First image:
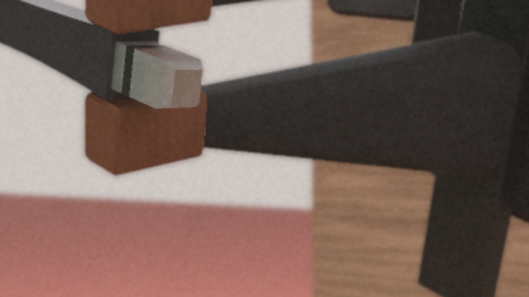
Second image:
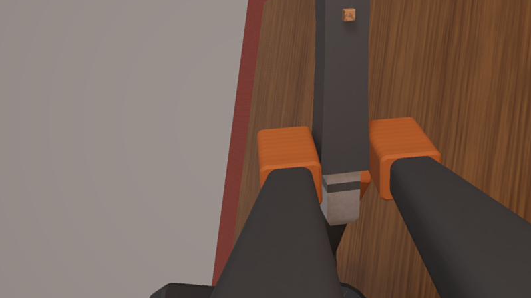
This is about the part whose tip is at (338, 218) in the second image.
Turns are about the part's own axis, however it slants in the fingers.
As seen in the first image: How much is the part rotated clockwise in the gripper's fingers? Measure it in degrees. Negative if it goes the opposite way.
7
